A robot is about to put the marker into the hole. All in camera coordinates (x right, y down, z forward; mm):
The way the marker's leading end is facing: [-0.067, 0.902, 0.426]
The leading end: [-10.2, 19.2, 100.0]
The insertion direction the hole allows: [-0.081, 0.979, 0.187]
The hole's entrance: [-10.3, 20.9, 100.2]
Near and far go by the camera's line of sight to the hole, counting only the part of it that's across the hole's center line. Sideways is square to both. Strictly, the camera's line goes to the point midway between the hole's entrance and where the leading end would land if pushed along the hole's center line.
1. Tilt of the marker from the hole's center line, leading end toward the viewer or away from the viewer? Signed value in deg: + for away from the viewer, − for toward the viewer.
14
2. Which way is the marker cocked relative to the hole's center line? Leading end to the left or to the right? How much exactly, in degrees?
2° right
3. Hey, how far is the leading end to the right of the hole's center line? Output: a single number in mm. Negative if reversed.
0.0
